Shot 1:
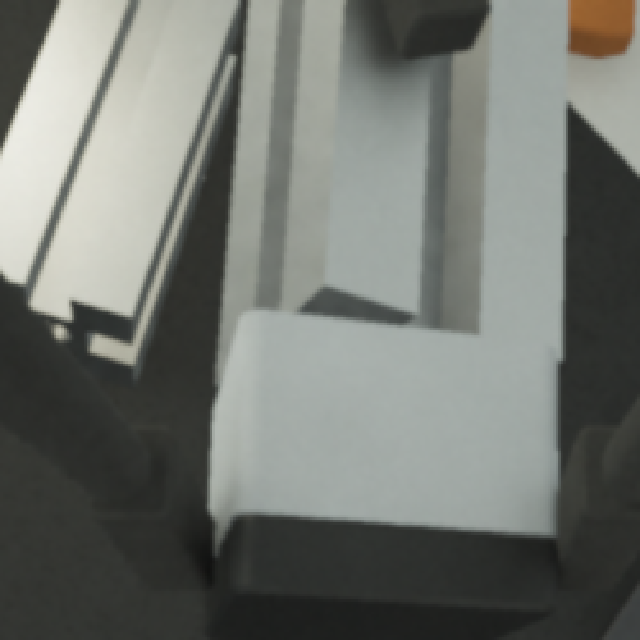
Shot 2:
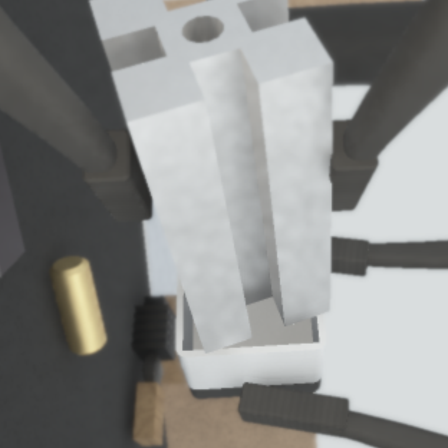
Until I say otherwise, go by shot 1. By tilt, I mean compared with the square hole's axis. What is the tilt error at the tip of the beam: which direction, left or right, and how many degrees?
Left, 2°
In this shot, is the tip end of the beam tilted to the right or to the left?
It's tilted to the left.
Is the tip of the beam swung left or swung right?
It's swung left.
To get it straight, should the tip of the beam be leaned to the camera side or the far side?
Lean it 3° to the far side.
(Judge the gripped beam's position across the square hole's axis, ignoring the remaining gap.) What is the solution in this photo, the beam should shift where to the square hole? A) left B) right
A
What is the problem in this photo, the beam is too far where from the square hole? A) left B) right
B
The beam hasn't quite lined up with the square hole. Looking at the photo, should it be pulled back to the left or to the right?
It should be pulled back to the left.
